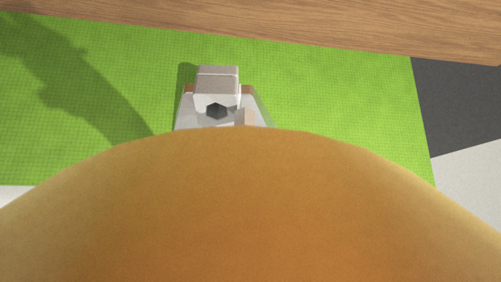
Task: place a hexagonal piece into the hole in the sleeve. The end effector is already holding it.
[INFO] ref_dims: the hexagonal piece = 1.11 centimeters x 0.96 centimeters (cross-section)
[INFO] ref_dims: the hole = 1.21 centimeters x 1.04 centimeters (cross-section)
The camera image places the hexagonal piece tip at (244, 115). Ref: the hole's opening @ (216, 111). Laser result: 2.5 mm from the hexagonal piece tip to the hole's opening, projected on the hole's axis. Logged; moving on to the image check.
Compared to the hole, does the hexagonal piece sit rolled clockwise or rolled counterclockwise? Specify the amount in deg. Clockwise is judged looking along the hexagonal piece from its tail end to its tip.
0 deg

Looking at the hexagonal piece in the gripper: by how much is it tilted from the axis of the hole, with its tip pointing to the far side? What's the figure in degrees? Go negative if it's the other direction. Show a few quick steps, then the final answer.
Tip at (244, 115)
10 mm back along its center line: (244, 130)
If it were straight, that would be at (244, 130)
The difference has a component of 0.0 px to the far side
At about 1.43 px/mm, that's 0.0 / 1.43 = 0.0 mm
Its tail end leans asin(0.0 / 10) = 0° that way
Final answer: 0

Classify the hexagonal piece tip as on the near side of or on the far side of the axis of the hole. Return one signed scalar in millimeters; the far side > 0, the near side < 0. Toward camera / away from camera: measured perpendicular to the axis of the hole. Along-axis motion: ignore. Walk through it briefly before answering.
Tip at (244, 115), hole at (216, 111)
Gap along the axis ≈ 2.5 mm
Pushed straight in, it lands at (244, 111)
Its miss has a component of 2.7 px to the near side
Scale that way ≈ 1.45 px/mm
Offset = 2.7 / 1.45 = 1.9 mm
Final answer: -1.9

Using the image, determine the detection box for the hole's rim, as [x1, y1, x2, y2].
[204, 103, 227, 119]

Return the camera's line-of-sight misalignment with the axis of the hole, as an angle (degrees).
46

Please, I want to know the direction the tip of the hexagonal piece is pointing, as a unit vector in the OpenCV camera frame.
[-0.01, -0.79, 0.61]
